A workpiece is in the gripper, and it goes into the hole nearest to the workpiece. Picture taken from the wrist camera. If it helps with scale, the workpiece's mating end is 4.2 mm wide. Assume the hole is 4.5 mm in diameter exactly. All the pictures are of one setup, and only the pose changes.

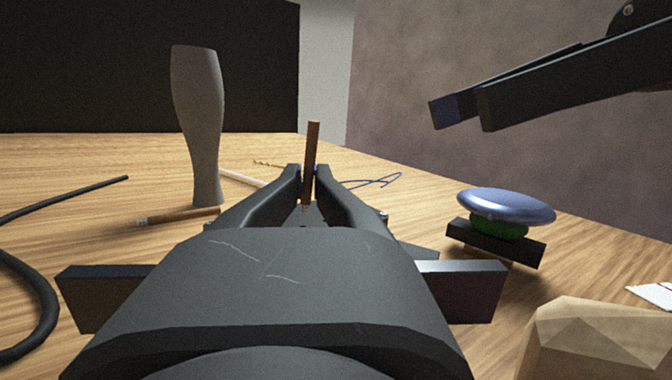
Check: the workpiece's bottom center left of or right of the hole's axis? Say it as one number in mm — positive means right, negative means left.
1.0
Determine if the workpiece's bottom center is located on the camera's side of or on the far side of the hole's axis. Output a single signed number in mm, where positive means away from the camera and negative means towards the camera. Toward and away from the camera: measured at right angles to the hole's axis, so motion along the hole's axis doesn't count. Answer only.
-0.8
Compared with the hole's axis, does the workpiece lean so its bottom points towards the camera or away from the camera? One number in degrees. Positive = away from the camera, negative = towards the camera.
2
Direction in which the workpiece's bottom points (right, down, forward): [-0.13, 0.93, 0.35]
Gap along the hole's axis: 10.6 mm

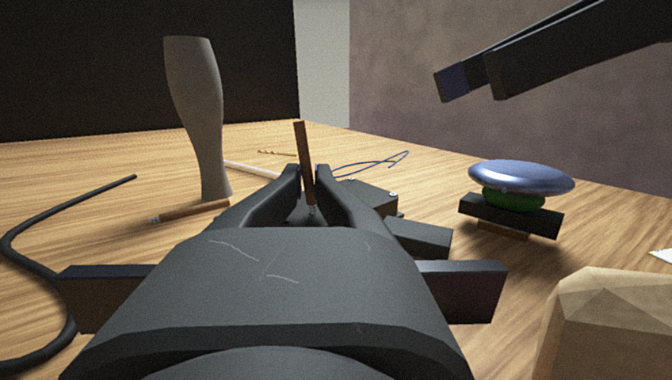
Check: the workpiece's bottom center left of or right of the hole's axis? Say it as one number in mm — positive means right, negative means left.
1.0
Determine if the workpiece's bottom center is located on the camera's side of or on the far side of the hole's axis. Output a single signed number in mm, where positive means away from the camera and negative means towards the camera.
-2.3
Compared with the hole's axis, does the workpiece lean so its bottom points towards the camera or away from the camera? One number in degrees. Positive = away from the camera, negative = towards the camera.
-2
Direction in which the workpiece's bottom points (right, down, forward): [0.12, 0.93, 0.35]
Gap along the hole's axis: 1.4 mm

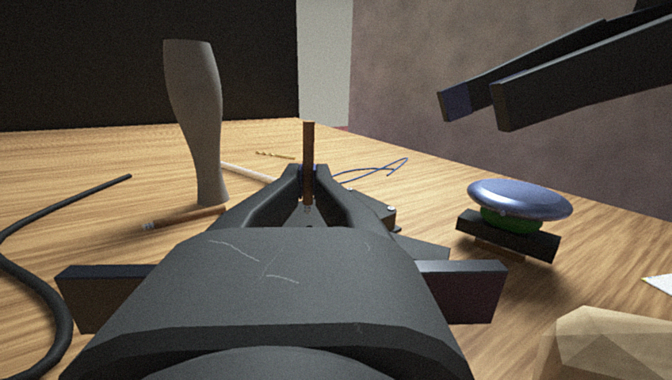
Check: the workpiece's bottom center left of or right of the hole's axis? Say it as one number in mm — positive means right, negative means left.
-1.1
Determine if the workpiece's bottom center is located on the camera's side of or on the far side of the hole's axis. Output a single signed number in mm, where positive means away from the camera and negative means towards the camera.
3.8
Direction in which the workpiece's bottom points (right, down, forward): [-0.05, 0.92, 0.39]
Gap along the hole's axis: 8.7 mm

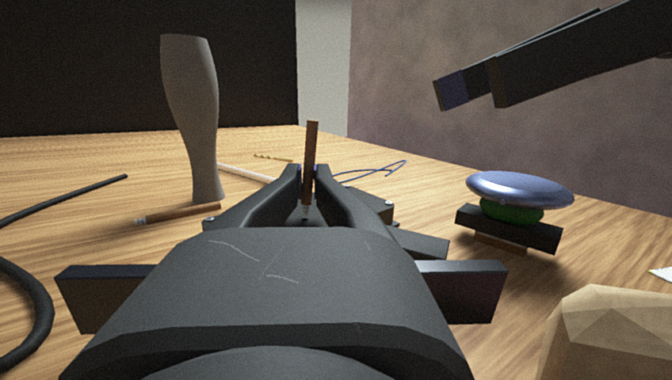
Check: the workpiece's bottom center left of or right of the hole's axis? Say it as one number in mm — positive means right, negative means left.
0.4
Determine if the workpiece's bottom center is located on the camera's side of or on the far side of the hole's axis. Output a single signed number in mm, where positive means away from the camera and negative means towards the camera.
3.5
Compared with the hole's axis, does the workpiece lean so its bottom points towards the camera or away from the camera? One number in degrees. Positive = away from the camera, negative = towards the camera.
-2
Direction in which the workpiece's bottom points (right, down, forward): [-0.11, 0.95, 0.30]
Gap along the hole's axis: 2.7 mm

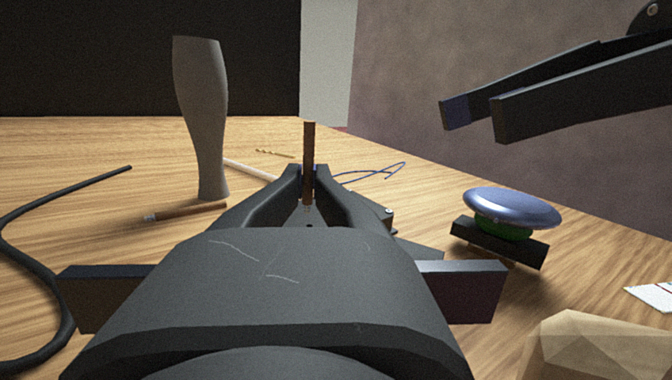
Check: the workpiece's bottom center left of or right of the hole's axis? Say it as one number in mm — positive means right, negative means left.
-2.0
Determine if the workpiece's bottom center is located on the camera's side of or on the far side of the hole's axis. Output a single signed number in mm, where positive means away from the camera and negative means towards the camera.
-1.1
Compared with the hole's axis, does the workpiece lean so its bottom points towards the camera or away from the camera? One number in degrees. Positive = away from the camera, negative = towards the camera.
0
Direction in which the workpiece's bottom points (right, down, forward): [-0.06, 0.92, 0.38]
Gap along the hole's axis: 10.5 mm

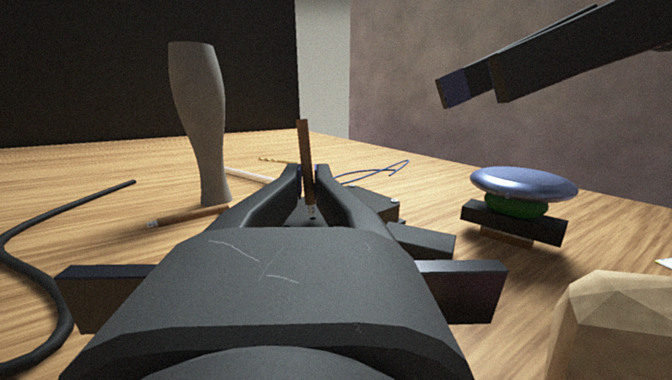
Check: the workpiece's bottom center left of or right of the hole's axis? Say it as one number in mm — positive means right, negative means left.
-0.7
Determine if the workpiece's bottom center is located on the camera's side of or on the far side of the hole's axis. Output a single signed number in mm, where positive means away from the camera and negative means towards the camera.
-2.8
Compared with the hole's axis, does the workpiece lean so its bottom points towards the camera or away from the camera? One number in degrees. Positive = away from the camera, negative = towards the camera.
-9
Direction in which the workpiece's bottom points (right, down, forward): [0.08, 0.98, 0.19]
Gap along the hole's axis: 4.2 mm

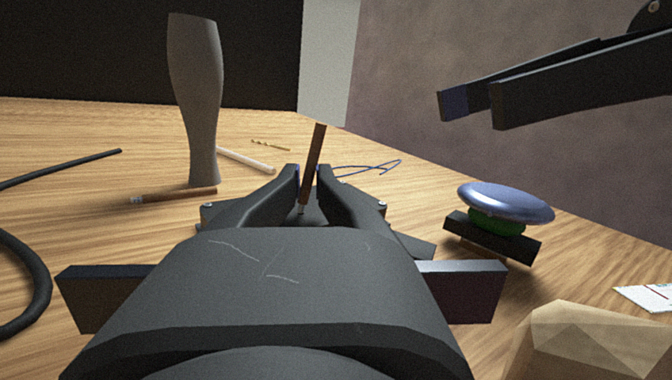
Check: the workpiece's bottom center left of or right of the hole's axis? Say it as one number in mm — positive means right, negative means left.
-0.5
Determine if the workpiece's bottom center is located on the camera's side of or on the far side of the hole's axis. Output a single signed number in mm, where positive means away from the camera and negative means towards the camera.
-0.9
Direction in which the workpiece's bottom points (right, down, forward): [-0.26, 0.89, 0.37]
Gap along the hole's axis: 1.5 mm
